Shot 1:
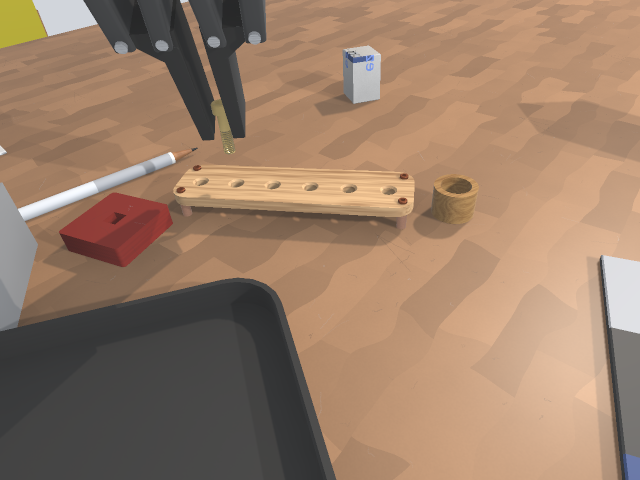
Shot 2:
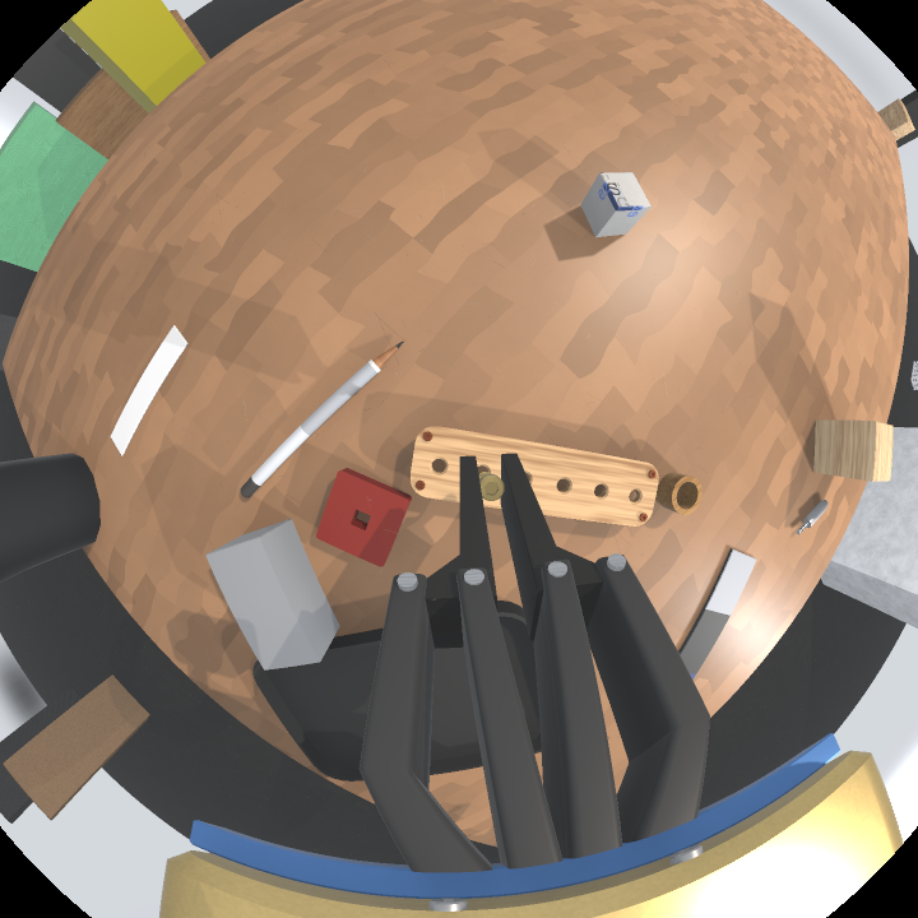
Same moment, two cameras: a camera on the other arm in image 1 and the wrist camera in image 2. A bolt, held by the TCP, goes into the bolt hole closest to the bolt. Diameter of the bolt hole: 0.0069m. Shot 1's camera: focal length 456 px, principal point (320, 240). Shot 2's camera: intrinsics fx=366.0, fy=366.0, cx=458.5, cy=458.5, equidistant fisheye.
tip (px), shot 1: (230, 151)
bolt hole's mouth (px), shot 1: (236, 183)
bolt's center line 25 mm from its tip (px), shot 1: (220, 105)
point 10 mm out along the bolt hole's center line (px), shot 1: (233, 167)
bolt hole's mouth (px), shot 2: (481, 473)
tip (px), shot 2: (485, 478)
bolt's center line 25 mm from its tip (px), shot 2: (491, 487)
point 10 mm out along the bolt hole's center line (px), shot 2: (483, 475)
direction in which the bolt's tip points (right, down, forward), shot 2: [-0.01, -0.08, 1.00]
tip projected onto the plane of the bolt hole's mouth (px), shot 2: (481, 473)
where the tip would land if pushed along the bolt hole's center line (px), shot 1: (236, 183)
